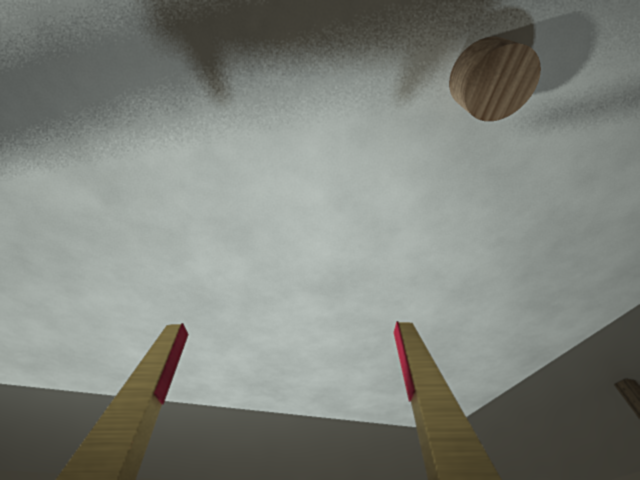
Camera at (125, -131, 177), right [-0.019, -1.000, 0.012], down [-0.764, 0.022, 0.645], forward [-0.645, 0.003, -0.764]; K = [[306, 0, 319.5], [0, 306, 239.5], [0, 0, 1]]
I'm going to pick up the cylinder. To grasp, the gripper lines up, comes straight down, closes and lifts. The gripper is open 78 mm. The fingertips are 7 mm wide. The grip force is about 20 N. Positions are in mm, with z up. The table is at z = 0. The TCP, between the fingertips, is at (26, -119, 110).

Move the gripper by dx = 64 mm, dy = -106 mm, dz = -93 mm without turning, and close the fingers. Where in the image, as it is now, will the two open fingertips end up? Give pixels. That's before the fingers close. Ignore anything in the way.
(435, 73) and (599, 73)

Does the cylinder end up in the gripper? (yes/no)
yes

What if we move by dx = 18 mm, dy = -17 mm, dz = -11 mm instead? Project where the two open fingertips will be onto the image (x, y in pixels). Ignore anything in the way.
(227, 273) and (440, 271)

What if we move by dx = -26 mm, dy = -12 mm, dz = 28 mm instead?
(217, 436) and (433, 434)

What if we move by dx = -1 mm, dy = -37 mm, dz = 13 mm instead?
(283, 362) and (509, 359)

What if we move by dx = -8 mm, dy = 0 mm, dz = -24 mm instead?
(208, 292) and (381, 290)

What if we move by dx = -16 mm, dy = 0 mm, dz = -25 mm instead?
(213, 302) and (379, 301)

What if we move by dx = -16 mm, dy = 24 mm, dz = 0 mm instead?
(138, 352) and (329, 350)

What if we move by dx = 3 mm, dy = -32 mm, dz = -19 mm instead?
(275, 283) and (461, 281)
